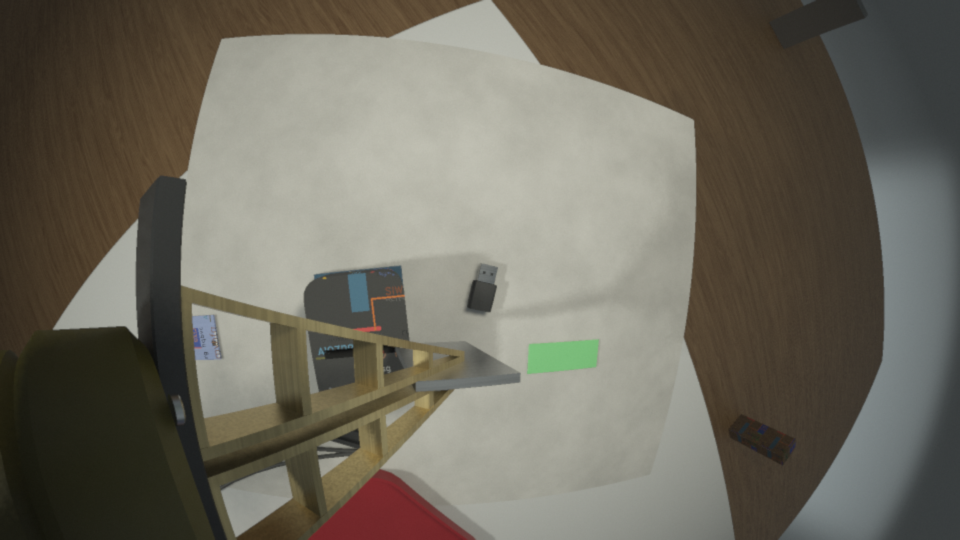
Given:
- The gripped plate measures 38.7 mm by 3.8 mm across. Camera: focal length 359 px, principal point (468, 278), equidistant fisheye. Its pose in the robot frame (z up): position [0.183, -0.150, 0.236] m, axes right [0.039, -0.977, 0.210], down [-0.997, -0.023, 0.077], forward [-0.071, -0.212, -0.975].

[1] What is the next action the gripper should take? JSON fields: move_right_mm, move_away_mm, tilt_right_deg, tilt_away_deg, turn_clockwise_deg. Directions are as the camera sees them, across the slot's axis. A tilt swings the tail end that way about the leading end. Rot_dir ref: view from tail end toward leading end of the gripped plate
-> {"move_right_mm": -38.8, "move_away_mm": 2.6, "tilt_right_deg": -5, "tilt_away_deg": 4, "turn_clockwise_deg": -6}
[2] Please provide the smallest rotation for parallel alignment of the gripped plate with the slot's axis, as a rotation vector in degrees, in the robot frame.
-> [-5, -5, 0]
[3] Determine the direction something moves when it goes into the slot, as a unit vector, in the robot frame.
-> [0.00, 0.00, -1.00]
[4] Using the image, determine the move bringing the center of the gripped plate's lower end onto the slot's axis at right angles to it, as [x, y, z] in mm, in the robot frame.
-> [-4.1, 38.7, 0.0]
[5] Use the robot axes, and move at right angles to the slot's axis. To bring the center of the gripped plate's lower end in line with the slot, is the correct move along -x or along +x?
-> -x
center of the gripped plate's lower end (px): (430, 345)
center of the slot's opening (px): (359, 351)
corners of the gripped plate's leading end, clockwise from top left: (395, 343), (465, 340), (465, 347), (395, 350)
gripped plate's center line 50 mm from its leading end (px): (453, 367)
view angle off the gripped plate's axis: 15°
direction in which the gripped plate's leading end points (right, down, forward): [-0.29, 0.00, 0.96]
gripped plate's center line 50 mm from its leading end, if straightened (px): (444, 377)
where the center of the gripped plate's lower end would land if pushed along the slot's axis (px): (430, 344)
